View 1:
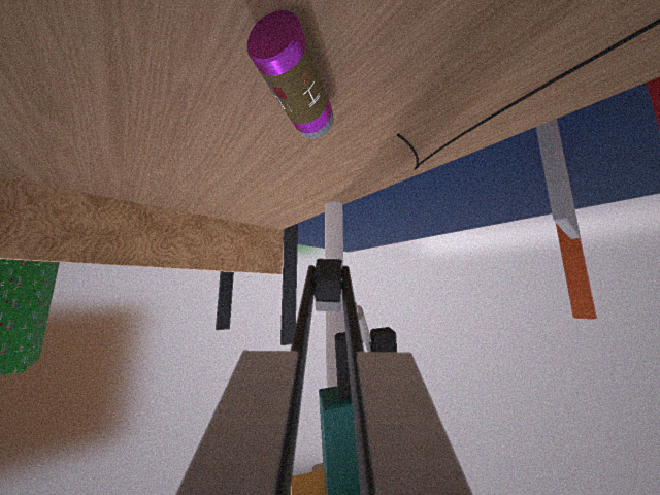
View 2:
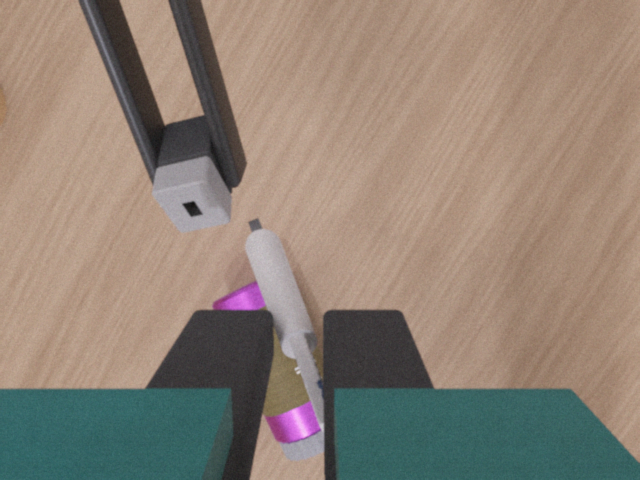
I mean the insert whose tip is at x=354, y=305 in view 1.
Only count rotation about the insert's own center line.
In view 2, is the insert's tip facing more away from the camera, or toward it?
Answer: away
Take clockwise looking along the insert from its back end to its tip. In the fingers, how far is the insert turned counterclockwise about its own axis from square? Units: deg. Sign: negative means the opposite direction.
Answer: 11
